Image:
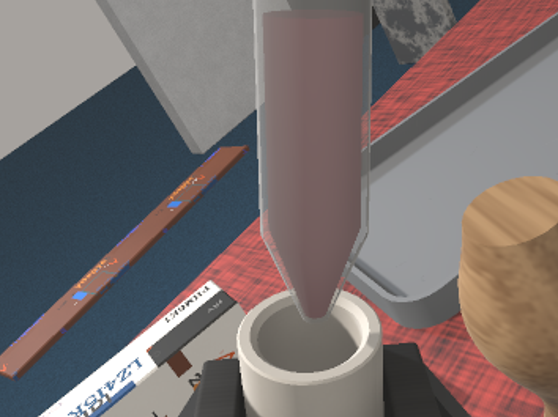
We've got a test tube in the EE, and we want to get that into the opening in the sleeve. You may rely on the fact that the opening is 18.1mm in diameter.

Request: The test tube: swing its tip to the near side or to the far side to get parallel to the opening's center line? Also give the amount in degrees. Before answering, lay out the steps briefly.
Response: If it were straight, the test tube would be seen about 51° from end-on
It's seen about 60° from end-on
Its tail end leans 60 - 51 = 9° to the far side, so its tip points to the near side
Final answer: far side, 9 degrees
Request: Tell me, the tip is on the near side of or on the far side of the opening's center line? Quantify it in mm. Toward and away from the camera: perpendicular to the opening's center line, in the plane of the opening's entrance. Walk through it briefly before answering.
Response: Tip at [315, 316], opening at [309, 329]
Gap along the axis ≈ 4.6 mm
Pushed straight in, it lands at [316, 338]
Its miss has a component of 9.5 px to the near side
Scale that way ≈ 3.97 px/mm
Offset = 9.5 / 3.97 = 2.4 mm
Final answer: near side, 2.4 mm
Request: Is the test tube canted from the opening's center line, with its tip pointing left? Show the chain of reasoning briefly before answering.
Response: Tip at [315, 316]
30 mm back along its center line: [314, 142]
If it were straight, that would be at [304, 154]
The difference has a component of 10.8 px right
At about 6.69 px/mm, that's 10.8 / 6.69 = 1.6 mm
Its tail end leans asin(1.6 / 30) = 3° that way, so its tip points left
Final answer: yes
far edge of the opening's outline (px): [307, 296]
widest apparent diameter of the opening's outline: 106 px
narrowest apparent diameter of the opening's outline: 70 px
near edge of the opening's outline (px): [311, 367]
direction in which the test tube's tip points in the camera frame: [0.00, 0.96, 0.28]
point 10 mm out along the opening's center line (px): [306, 282]
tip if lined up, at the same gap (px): [308, 308]
